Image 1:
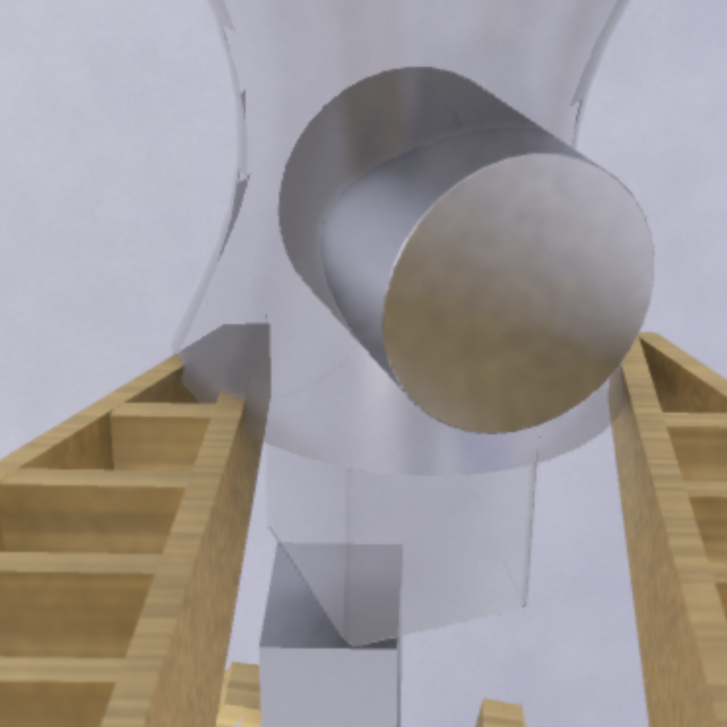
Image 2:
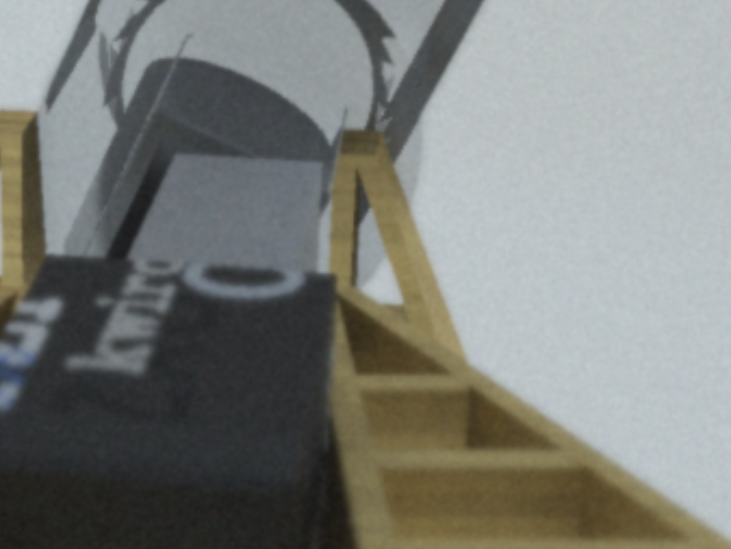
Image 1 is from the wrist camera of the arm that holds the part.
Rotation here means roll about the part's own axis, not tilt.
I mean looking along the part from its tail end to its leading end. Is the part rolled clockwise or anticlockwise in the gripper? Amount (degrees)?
24° anticlockwise
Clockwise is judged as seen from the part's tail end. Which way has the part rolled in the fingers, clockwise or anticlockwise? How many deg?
24° anticlockwise
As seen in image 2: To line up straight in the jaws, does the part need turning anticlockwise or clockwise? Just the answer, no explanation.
Anticlockwise
